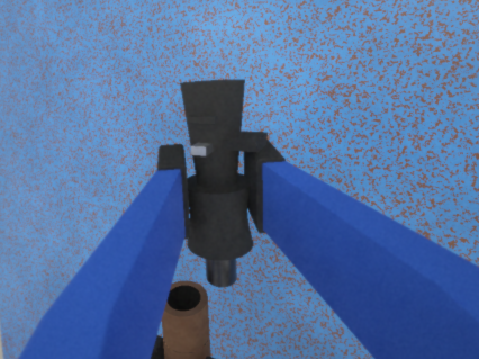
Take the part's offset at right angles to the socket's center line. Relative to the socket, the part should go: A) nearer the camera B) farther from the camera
B

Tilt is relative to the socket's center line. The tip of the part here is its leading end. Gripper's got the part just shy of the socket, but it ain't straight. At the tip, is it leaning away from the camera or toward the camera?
Toward

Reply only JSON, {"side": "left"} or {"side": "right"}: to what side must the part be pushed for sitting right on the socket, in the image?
{"side": "left"}

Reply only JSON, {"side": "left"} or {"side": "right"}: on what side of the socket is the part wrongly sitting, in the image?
{"side": "right"}
